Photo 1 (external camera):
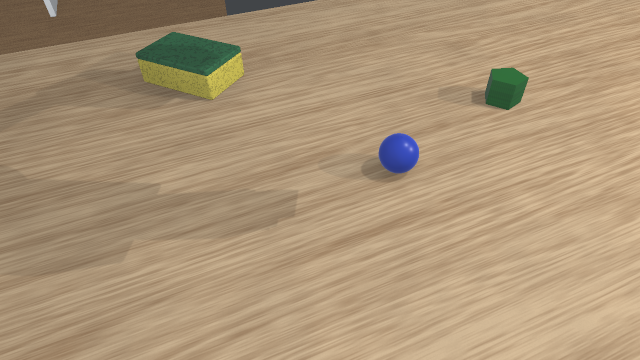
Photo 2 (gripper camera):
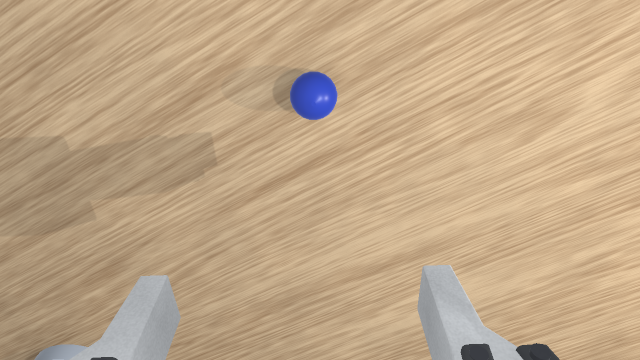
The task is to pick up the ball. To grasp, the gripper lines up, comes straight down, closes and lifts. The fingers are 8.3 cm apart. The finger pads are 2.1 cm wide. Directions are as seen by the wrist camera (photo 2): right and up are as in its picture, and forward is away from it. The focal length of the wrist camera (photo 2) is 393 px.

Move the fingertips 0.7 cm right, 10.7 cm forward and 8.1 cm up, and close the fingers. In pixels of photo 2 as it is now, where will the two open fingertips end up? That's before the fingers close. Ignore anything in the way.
(251, 112) and (386, 107)

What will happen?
The fingers miss it, and close on air.

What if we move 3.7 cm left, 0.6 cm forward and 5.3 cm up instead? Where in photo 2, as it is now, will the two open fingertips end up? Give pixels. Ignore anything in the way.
(75, 144) and (309, 135)

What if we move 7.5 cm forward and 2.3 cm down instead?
(227, 297) and (383, 291)

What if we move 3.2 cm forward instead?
(203, 274) and (400, 267)
